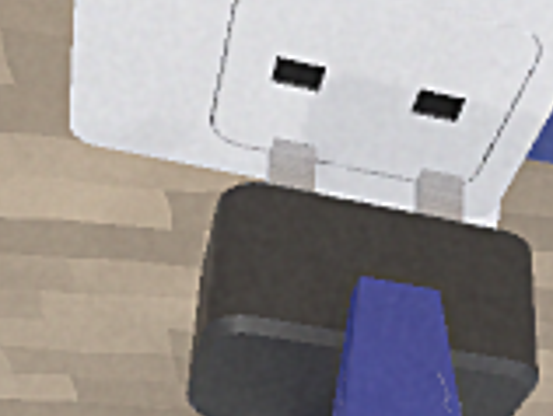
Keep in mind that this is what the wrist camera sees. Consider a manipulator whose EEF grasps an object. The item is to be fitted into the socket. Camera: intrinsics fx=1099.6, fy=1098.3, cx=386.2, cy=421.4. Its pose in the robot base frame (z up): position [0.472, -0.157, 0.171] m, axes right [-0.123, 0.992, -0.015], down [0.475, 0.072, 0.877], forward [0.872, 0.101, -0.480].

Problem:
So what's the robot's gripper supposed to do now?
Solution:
It's lined up and straight, so slide it straight in.
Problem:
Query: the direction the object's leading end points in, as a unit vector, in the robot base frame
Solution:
[0.00, 0.00, -1.00]
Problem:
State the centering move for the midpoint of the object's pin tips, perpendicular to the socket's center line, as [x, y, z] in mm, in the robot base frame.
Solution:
[0.0, 0.0, 0.0]
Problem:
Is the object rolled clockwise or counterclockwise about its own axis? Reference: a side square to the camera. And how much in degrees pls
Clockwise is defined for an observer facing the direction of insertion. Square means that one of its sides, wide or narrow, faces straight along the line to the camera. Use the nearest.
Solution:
clockwise, 14°
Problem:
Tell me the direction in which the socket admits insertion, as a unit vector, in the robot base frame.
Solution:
[0.00, 0.00, -1.00]
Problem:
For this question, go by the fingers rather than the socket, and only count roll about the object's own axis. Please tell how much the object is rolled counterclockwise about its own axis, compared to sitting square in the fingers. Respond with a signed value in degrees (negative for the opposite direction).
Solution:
0
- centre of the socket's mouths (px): (369,90)
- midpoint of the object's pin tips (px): (366,163)
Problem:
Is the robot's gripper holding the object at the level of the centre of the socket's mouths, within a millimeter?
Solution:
no
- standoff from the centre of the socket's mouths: 14.6 mm
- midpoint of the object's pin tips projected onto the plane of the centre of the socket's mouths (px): (368,90)
